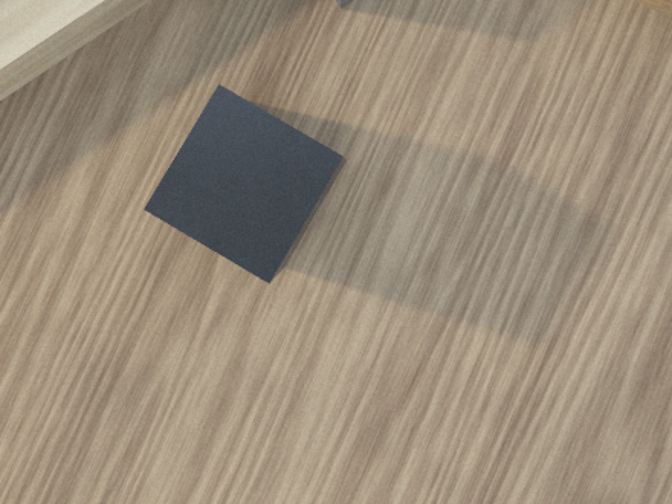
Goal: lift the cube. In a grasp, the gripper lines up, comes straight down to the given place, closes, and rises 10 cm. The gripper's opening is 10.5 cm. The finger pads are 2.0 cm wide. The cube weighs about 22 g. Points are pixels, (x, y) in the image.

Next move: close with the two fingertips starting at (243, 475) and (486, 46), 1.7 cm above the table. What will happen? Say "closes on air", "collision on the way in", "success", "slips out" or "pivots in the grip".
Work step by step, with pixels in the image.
Way in: clear.
Between the pads: nothing. They close 0.5 cm to the side of it.
Answer: closes on air
